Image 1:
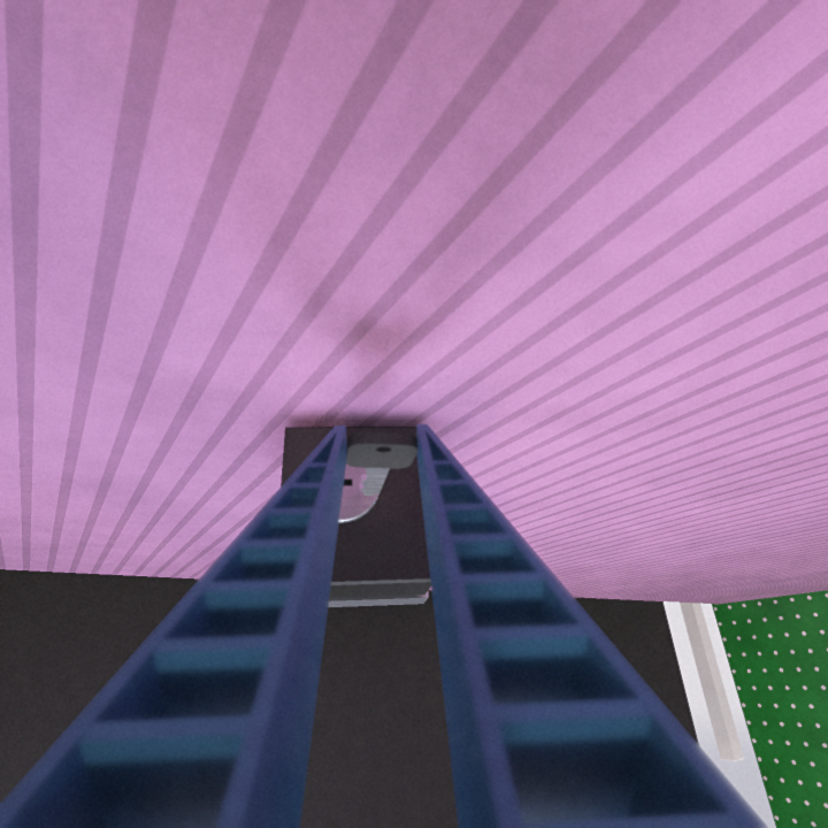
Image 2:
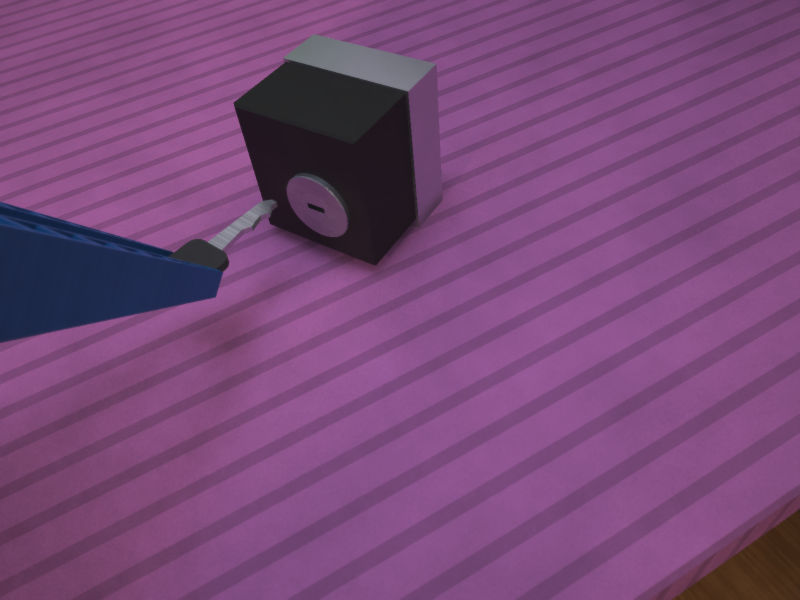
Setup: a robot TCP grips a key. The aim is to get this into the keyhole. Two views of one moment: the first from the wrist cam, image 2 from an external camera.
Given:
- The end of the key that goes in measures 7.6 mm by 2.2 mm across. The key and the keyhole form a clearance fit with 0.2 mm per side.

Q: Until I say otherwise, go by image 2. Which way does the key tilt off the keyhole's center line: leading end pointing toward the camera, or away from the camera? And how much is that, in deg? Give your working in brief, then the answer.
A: If it were straight, the key would be seen about 59° from end-on
It's seen about 62° from end-on
Its rear end leans 62 - 59 = 3° away from the camera, so its leading end points toward the camera
So: 3° toward
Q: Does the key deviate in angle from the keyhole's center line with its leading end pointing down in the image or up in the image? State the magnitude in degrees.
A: 5° down
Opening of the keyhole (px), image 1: [341, 482]
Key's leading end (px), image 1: [367, 492]
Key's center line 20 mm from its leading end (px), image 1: [373, 473]
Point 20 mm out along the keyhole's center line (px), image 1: [339, 462]
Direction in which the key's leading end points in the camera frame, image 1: [-0.18, 0.43, 0.89]
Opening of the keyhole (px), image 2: [316, 208]
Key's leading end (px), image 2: [274, 202]
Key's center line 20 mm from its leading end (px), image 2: [234, 233]
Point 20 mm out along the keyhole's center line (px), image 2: [283, 241]
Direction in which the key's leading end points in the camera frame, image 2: [0.60, -0.61, 0.51]
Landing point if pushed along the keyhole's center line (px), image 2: [293, 185]
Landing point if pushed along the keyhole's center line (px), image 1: [367, 502]
